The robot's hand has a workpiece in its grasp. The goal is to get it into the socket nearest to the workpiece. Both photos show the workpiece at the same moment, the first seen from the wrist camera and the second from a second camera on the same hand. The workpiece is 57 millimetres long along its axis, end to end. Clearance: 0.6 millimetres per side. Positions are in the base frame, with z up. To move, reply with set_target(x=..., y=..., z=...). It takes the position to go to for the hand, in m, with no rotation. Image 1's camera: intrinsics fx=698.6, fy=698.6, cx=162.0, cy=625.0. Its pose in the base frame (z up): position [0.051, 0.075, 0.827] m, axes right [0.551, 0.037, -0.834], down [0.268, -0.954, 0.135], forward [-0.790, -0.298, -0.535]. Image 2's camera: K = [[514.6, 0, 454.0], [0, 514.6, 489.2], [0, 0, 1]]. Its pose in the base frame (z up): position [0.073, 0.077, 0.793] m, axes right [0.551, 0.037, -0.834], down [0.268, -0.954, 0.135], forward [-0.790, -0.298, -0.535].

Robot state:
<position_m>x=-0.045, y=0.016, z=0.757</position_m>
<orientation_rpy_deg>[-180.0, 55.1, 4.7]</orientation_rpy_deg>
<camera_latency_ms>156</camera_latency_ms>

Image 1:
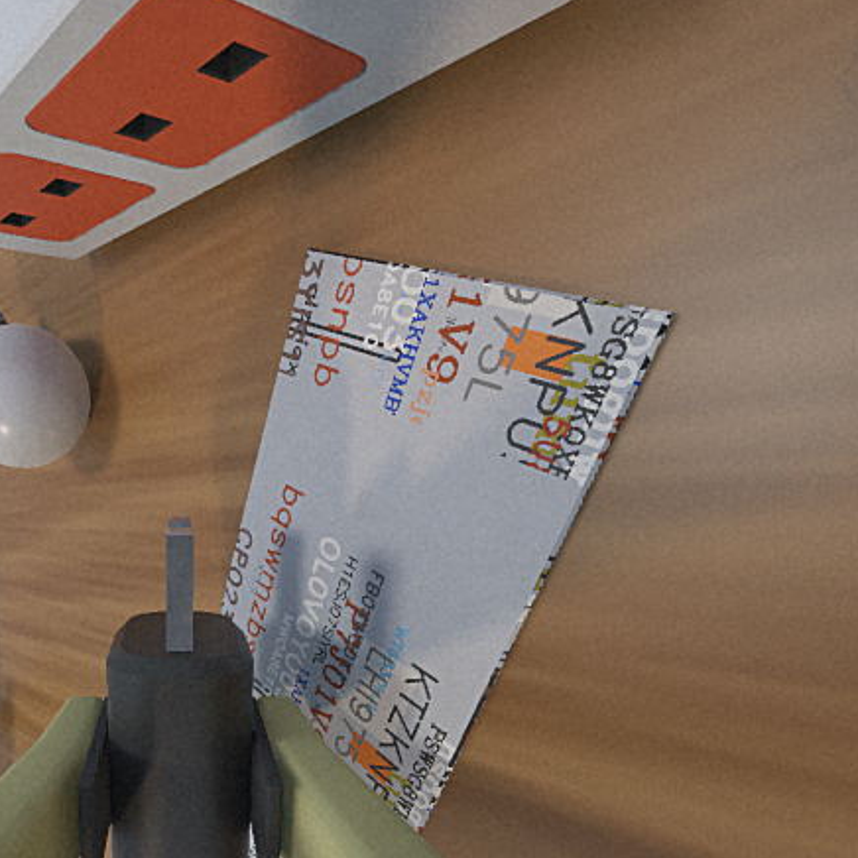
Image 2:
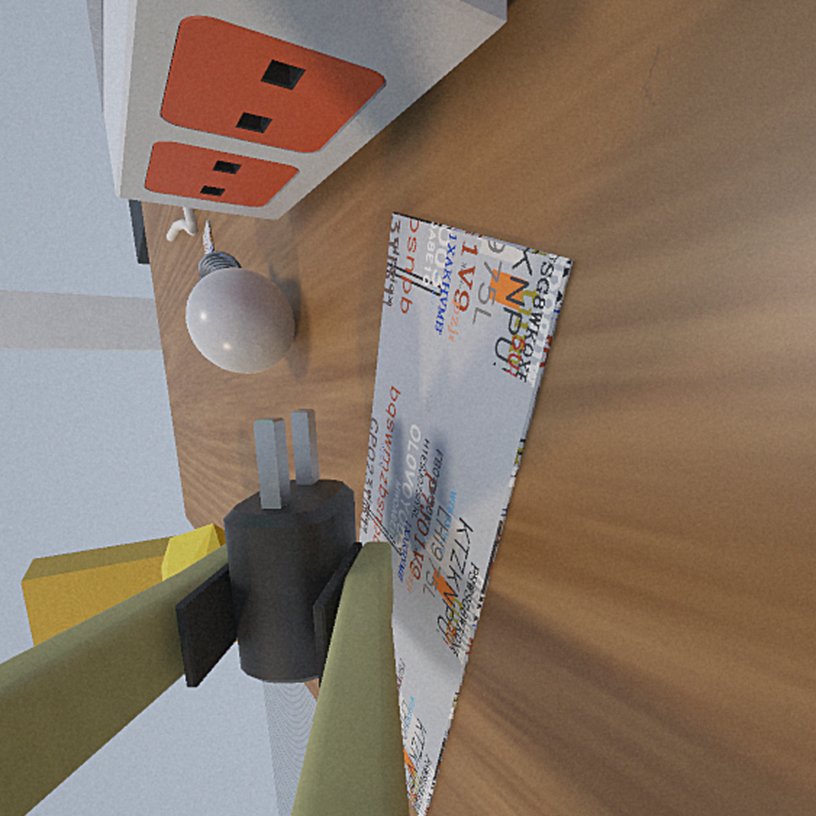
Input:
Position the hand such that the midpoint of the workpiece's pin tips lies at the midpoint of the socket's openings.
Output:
set_target(x=-0.050, y=0.077, z=0.756)
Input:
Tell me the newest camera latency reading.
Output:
156 ms
